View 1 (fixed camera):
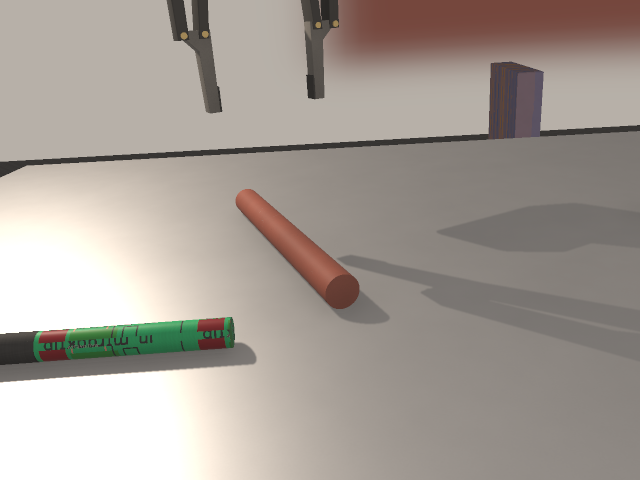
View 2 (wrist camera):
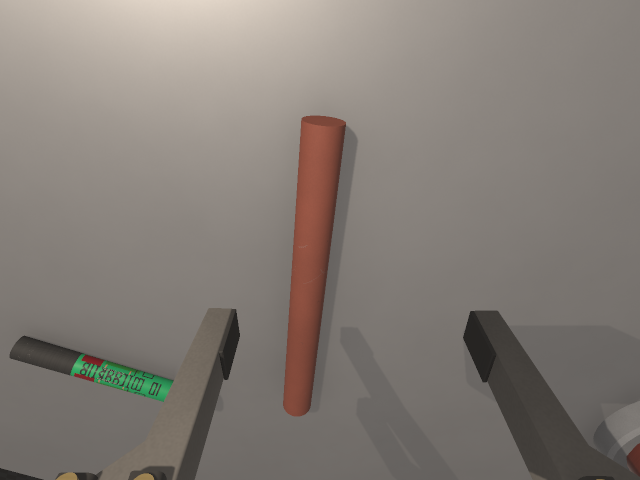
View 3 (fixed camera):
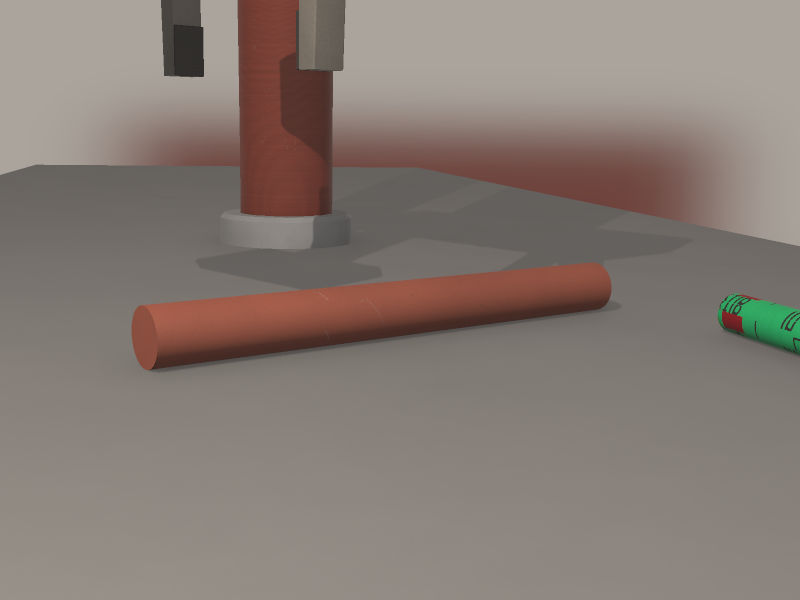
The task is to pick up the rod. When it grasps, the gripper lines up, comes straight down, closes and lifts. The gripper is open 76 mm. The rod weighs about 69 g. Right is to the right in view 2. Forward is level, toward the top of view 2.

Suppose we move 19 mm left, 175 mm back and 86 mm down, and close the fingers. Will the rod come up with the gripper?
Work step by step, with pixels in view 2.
Open fingertips: [261, 412] and [358, 413]
Their height above the table: 12 mm
Way in: clear.
Between the pads: nothing. They close 3 mm to the side of it.
Answer: No
